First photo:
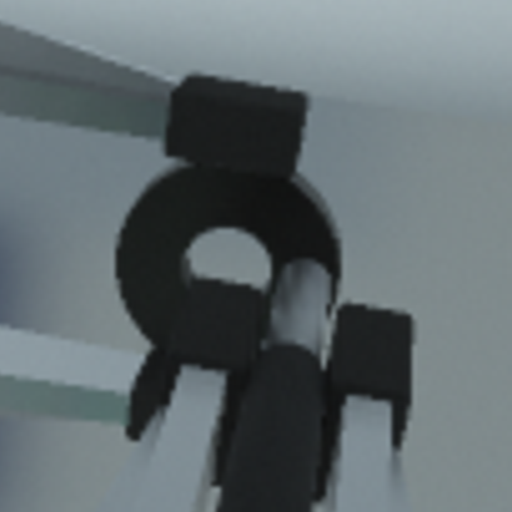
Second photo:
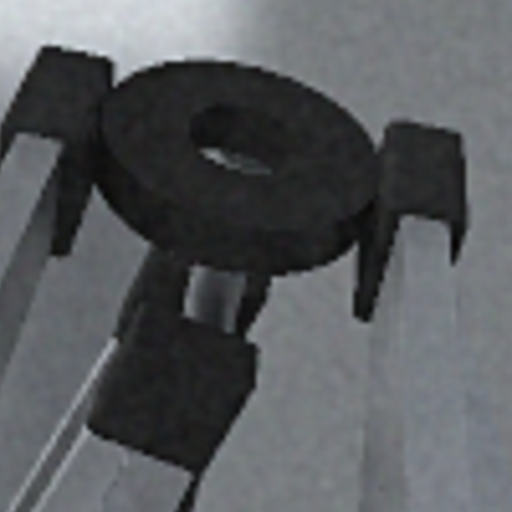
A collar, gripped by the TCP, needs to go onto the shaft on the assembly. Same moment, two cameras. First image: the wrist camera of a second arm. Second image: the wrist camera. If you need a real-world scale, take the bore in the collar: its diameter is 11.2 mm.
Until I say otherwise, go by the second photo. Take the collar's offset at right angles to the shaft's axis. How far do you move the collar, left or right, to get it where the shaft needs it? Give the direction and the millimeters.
0.9 mm right
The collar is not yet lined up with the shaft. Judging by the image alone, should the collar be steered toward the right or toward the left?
Toward the right
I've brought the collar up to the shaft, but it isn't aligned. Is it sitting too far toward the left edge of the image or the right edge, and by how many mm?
The left edge, 0.9 mm
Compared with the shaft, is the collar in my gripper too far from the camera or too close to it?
It's too close to the camera.
